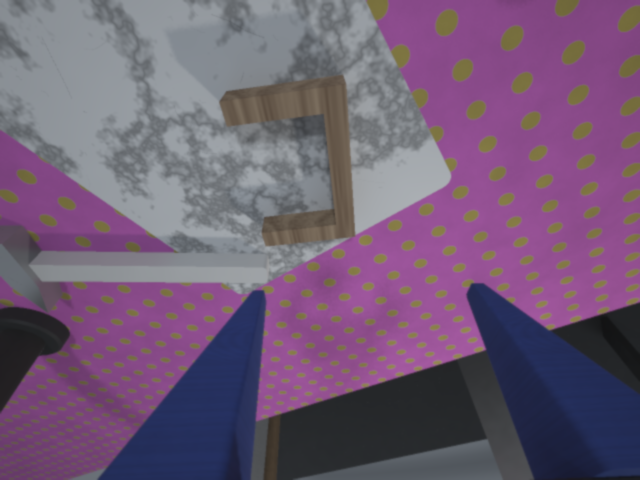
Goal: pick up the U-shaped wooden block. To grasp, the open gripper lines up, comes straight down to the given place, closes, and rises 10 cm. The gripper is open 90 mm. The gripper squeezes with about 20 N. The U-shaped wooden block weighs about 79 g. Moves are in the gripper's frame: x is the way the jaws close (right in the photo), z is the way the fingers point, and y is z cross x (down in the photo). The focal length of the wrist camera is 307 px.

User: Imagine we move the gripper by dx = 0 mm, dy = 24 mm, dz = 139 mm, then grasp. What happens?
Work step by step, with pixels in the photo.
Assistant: Open fingertips: [286, 181] and [394, 178]
Their height above the table: 29 mm
Way in: clear.
Between the pads: nothing. They close 3 mm short of it.
Answer: The fingers miss it, and close on air.

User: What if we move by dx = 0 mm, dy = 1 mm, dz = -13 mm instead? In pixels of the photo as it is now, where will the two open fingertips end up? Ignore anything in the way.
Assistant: [262, 321] and [479, 314]

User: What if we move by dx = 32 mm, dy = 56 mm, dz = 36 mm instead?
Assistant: [332, 304] and [470, 300]

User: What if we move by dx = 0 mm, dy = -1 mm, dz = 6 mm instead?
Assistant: [266, 283] and [464, 277]

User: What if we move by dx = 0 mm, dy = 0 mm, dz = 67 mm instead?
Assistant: [277, 207] and [425, 203]
